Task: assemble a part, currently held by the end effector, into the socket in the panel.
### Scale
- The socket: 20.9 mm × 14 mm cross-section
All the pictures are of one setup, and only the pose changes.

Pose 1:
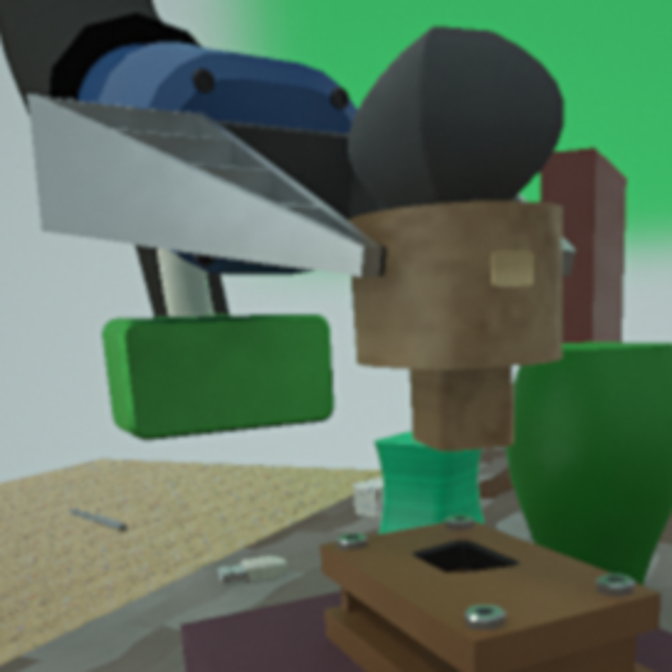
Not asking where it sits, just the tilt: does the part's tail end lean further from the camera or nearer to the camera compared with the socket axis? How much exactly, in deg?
1° nearer
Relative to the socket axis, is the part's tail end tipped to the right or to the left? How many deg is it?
0°
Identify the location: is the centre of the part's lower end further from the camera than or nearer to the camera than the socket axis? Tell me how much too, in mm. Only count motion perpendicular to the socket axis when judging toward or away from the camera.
6.0 mm nearer
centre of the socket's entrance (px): (461, 556)
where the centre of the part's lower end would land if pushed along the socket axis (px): (462, 565)
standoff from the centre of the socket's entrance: 24.6 mm

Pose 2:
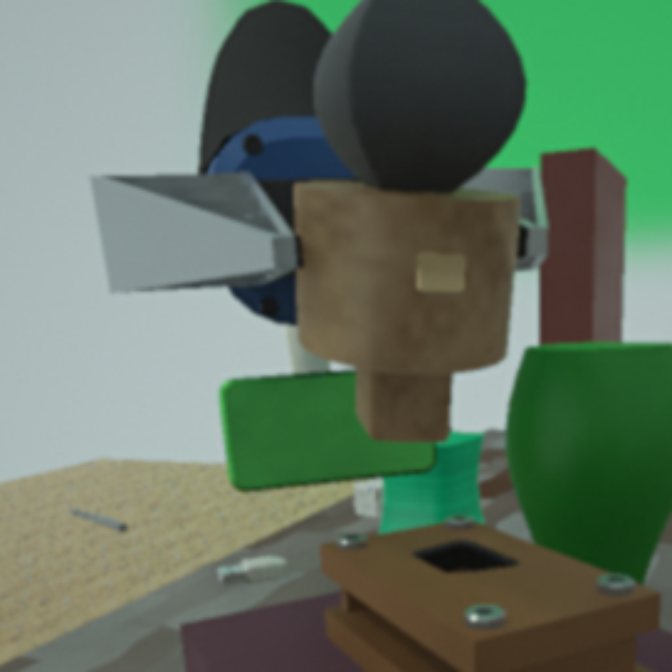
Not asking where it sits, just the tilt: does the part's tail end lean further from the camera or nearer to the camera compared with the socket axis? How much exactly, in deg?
10° nearer
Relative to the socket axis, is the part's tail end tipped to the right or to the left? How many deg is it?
5° right
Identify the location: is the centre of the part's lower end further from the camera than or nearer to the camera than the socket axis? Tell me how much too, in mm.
10.2 mm nearer
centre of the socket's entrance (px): (461, 556)
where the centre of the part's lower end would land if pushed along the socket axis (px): (406, 574)
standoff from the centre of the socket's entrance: 28.6 mm

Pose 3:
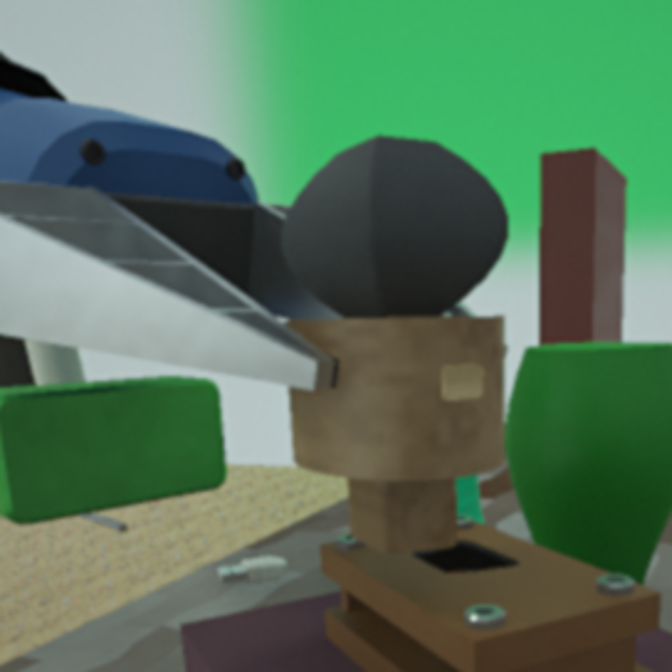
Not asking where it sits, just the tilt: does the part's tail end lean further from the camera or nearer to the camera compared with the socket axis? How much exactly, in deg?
0°
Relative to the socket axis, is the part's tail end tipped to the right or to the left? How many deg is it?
1° right
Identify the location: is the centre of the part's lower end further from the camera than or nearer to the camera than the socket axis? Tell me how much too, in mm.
13.4 mm nearer
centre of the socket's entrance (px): (461, 556)
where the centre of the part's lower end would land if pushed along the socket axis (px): (401, 580)
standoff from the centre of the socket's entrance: 8.0 mm

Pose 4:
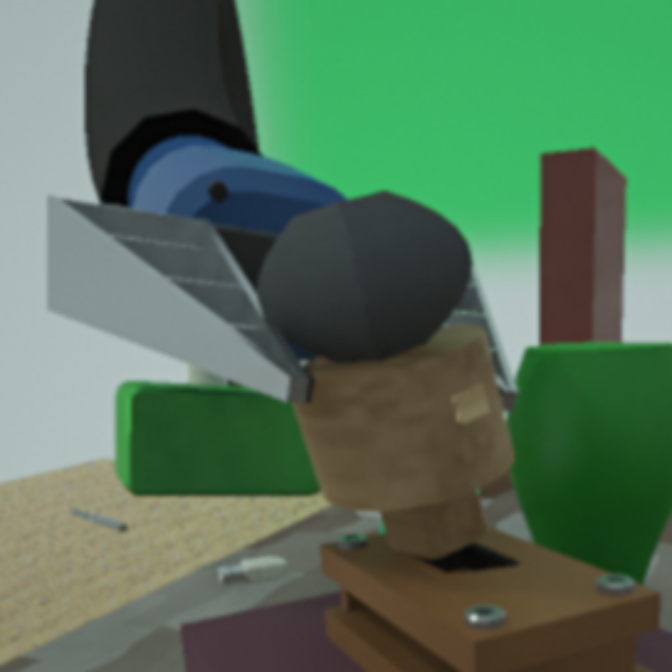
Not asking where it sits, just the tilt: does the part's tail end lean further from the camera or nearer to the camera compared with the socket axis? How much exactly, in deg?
7° nearer
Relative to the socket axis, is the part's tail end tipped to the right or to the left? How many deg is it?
13° left
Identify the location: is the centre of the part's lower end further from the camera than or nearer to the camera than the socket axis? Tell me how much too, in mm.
3.1 mm further
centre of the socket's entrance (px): (461, 556)
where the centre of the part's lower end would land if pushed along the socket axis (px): (435, 553)
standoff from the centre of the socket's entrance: 2.9 mm

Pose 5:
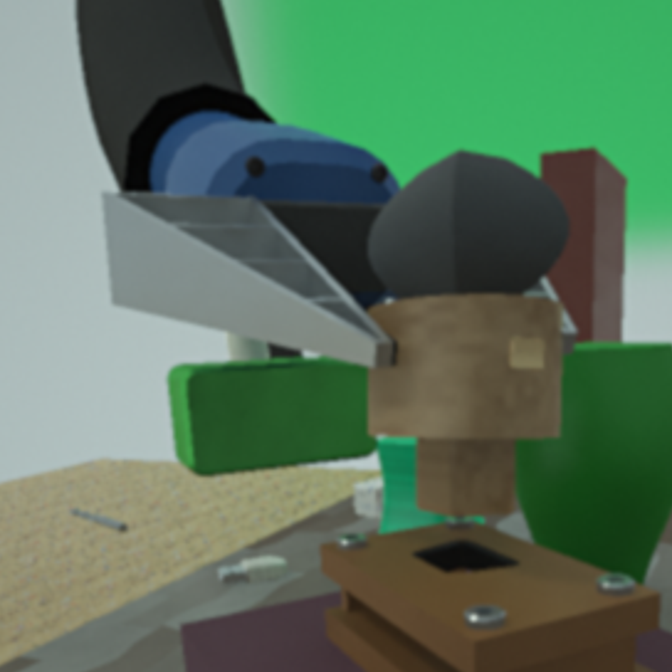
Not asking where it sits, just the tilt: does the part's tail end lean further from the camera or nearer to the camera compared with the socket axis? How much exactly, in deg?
7° further
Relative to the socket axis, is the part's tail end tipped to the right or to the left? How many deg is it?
2° right
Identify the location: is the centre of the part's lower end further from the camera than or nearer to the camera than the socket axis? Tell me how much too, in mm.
2.0 mm further
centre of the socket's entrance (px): (461, 556)
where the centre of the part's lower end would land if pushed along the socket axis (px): (461, 554)
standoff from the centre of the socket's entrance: 9.2 mm

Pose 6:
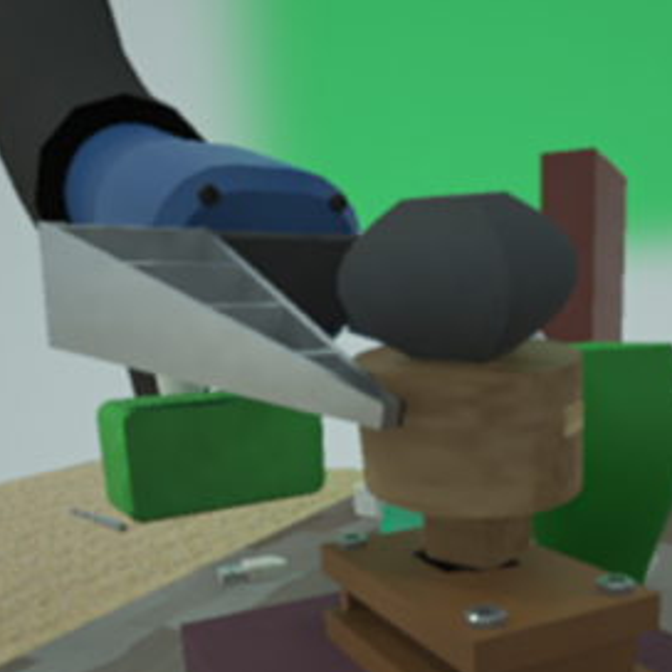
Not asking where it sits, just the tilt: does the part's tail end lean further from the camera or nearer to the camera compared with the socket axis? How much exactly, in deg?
9° nearer
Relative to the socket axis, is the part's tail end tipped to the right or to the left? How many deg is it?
2° left
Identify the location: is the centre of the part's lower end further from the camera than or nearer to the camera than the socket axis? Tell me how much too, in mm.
0.5 mm nearer
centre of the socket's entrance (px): (461, 556)
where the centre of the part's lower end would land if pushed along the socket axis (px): (473, 557)
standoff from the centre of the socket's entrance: 1.4 mm
